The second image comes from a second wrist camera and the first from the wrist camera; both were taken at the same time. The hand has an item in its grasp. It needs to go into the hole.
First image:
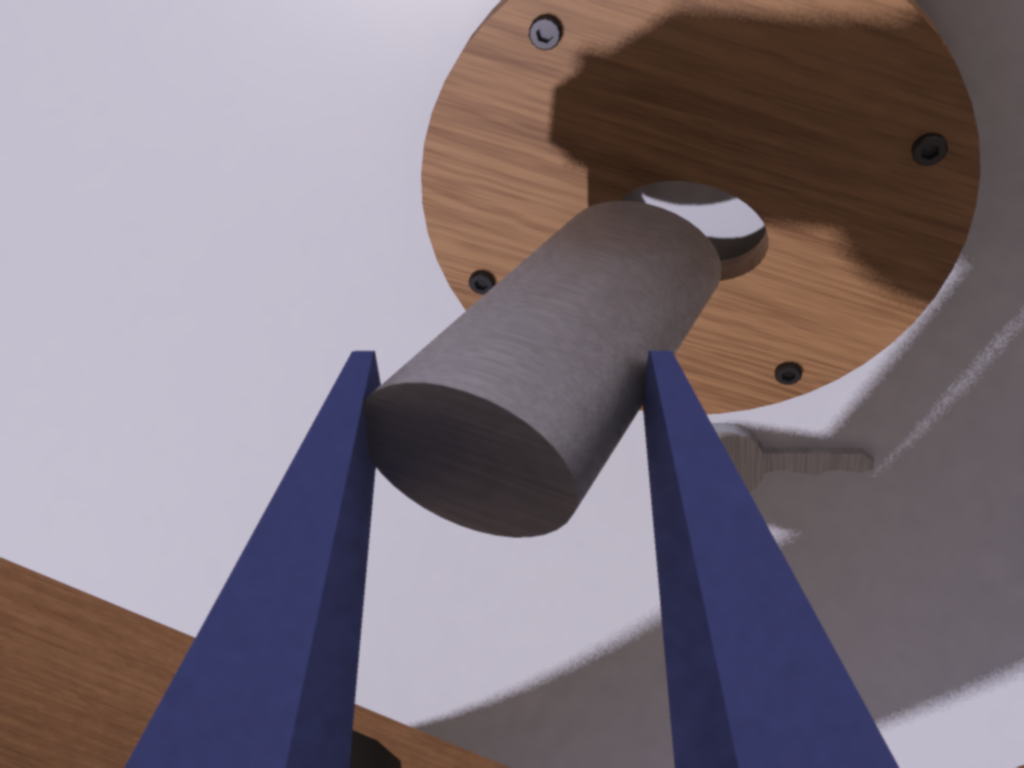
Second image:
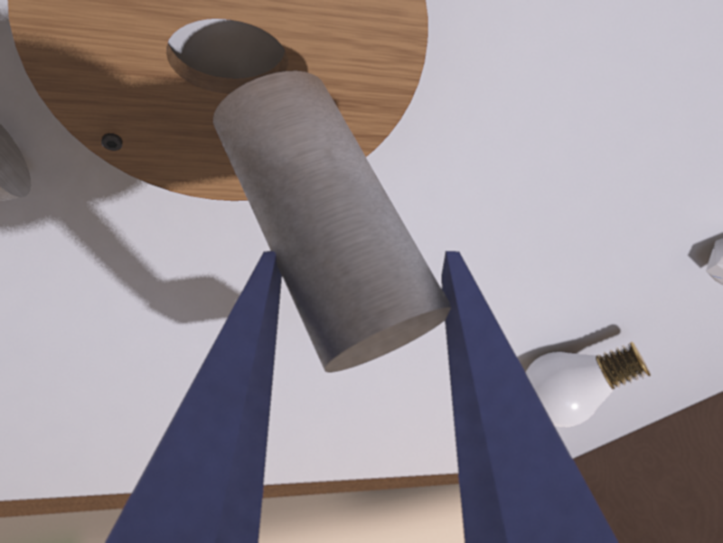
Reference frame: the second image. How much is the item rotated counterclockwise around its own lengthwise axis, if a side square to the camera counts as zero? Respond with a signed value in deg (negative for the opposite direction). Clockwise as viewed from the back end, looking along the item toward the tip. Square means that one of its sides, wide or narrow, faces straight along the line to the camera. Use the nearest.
-14
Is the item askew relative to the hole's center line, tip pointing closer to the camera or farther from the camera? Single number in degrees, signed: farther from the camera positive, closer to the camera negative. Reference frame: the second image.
-9
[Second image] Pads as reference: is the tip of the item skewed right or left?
left
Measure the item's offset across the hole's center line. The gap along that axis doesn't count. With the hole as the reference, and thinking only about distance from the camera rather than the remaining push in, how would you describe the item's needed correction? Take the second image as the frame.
Closer to the camera
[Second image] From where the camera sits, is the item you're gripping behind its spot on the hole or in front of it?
Behind
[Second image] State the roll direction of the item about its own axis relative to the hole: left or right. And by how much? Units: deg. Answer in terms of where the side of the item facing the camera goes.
left, 12°
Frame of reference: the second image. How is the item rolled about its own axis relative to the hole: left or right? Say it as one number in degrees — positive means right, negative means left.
-12
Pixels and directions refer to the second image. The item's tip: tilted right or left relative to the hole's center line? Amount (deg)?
left, 16°
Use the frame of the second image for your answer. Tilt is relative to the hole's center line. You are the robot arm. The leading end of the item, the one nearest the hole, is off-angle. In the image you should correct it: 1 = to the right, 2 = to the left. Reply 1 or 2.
1
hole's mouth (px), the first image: [689, 233]
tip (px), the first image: [639, 257]
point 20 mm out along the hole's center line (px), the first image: [686, 294]
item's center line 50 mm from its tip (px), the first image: [522, 392]
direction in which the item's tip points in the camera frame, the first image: [0.43, -0.47, 0.77]
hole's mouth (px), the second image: [228, 59]
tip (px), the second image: [270, 106]
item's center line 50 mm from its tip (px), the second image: [354, 270]
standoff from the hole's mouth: 16 mm
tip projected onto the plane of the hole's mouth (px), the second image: [265, 68]
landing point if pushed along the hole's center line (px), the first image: [645, 211]
